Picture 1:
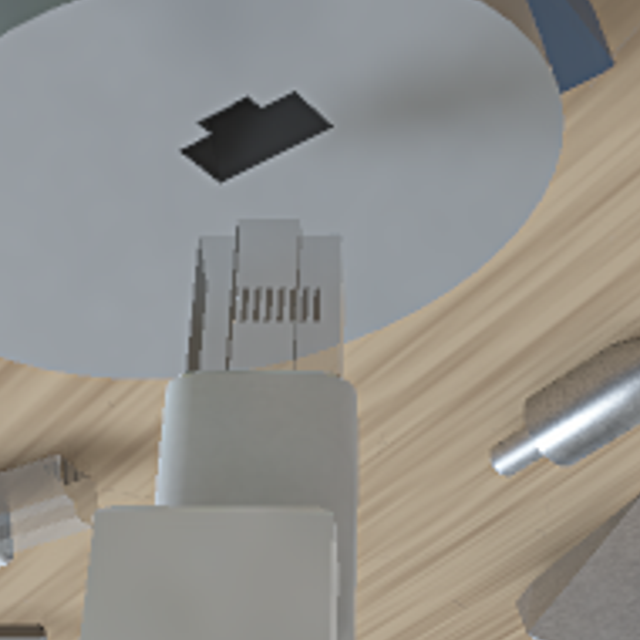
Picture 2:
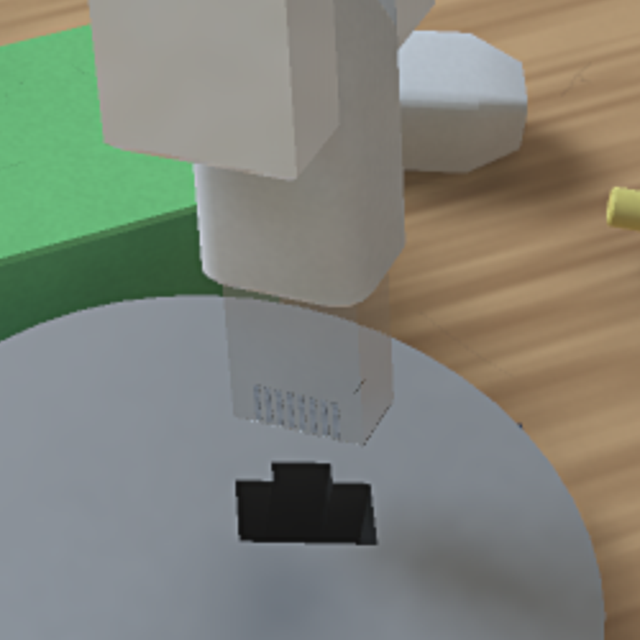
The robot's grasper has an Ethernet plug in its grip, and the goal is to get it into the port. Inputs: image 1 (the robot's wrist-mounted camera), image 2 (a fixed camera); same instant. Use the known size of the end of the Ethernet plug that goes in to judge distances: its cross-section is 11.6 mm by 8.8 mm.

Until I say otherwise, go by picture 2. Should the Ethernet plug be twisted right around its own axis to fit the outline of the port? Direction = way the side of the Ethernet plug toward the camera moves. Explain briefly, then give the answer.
Across its tip, its midline runs from (249, 396) to (379, 425)
Matched to the port, that would run from (243, 415) to (383, 405)
So it's rolled about 28° left
Final answer: Yes
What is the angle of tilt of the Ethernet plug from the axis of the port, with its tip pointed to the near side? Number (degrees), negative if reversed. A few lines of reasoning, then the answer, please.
If it were straight, the Ethernet plug would be seen about 42° from end-on
It's seen about 53° from end-on
Its back end leans 53 - 42 = 11° to the far side, so its tip points to the near side
Final answer: 11
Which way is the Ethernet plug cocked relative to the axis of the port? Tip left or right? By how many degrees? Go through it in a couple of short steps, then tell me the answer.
Tip at (313, 410)
20 mm back along its center line: (300, 207)
If it were straight, that would be at (340, 238)
The difference has a component of 44.8 px left
At about 12.85 px/mm, that's 44.8 / 12.85 = 3.5 mm
Its back end leans asin(3.5 / 20) = 10° that way, so its tip points right
Final answer: Right, 10°
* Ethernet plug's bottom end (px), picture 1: (273, 258)
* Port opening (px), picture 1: (256, 138)
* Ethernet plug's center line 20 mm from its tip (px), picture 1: (261, 465)
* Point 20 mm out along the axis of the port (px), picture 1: (299, 335)
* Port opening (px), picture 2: (305, 512)
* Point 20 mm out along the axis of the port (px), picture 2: (331, 353)
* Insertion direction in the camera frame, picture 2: [-0.03, 0.74, 0.68]
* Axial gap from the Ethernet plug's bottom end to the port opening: 12.5 mm
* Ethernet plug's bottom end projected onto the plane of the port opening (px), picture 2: (298, 507)
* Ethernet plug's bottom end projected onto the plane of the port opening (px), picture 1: (247, 138)
